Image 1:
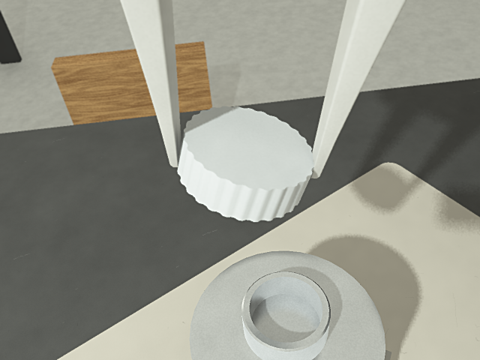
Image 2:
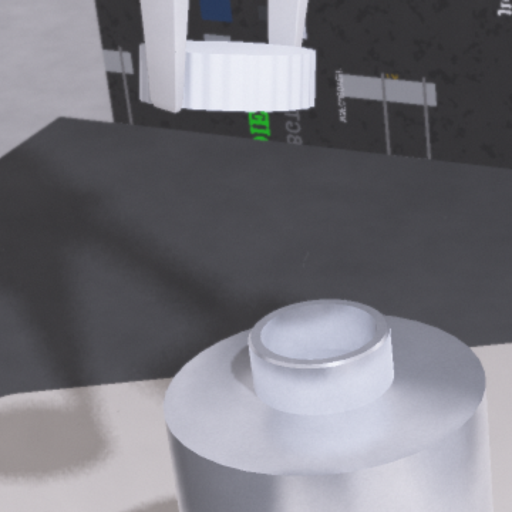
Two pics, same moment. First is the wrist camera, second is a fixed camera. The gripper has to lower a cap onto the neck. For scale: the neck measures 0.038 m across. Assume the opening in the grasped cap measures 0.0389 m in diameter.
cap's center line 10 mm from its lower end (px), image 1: [248, 151]
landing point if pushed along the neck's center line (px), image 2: [258, 349]
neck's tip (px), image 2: [318, 330]
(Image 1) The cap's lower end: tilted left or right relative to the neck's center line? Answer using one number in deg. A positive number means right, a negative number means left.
-17
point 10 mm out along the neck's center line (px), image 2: [315, 297]
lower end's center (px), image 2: [227, 101]
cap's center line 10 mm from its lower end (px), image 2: [228, 60]
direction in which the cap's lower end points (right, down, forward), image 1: [-0.24, 0.74, 0.63]
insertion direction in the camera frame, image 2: [0.05, 0.86, 0.51]
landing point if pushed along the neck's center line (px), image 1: [250, 289]
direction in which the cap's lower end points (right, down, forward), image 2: [-0.05, 0.97, 0.24]
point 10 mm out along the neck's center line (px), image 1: [285, 294]
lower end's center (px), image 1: [240, 174]
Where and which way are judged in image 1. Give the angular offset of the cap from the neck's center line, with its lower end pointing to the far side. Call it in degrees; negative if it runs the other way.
-3
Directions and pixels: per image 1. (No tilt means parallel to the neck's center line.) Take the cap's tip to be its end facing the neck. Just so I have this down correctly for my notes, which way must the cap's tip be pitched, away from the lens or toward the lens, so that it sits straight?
Away
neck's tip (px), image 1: [285, 307]
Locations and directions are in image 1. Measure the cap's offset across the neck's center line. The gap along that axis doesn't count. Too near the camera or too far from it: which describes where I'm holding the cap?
Too far from it.
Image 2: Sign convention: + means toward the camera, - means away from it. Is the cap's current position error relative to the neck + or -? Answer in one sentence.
The error is +.
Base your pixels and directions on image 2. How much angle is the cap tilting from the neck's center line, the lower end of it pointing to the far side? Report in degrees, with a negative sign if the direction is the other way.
-16
